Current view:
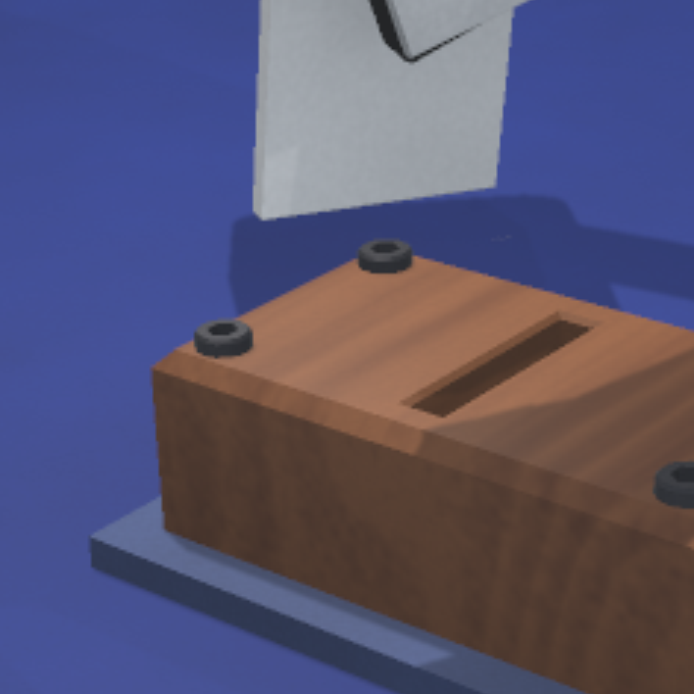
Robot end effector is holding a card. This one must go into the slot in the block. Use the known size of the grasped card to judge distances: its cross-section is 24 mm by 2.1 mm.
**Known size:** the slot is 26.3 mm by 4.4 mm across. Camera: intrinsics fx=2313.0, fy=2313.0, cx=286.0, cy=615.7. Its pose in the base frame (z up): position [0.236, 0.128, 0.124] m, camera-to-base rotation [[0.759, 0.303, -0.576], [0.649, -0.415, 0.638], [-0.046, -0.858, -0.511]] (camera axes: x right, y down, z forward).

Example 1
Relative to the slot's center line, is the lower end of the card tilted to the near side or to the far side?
Far side
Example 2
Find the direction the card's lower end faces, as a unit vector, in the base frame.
[-0.10, -0.02, -0.99]
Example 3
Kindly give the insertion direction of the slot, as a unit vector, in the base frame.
[0.00, 0.00, -1.00]
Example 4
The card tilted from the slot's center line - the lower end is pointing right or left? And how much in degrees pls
Left, 5.3°
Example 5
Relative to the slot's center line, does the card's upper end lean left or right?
Right
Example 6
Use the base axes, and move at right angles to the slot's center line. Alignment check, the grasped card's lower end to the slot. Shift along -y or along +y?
+y
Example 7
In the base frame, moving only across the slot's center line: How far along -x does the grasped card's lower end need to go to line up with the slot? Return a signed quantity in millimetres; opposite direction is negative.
-3
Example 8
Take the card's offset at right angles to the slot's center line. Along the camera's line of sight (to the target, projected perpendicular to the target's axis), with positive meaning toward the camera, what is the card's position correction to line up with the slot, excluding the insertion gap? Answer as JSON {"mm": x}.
{"mm": -11}
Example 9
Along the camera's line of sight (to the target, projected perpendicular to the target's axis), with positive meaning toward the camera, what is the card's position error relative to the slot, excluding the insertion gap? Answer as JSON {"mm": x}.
{"mm": 11}
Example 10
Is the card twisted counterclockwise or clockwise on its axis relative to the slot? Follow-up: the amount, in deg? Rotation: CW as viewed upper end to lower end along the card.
Clockwise, 25.4°
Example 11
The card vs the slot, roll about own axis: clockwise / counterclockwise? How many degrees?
Clockwise, 25.4°
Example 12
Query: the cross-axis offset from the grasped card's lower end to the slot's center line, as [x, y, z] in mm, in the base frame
[3.0, 16.1, 0.0]
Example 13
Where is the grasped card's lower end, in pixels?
(375, 200)
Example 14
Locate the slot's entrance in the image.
(503, 361)
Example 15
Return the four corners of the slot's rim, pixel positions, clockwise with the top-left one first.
(406, 402), (560, 313), (595, 323), (442, 413)
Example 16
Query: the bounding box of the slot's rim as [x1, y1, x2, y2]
[406, 313, 595, 413]
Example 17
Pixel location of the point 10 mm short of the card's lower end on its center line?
(383, 96)
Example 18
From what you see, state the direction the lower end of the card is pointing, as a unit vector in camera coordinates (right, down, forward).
[-0.04, 0.83, 0.55]
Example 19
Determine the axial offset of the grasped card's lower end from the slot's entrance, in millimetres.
22 mm
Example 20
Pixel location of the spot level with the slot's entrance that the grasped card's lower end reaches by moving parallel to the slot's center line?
(381, 411)
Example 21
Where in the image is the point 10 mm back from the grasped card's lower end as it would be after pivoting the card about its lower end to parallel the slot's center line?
(373, 95)
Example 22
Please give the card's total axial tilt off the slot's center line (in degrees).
5.9°
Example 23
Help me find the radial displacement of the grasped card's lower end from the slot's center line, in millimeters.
16 mm
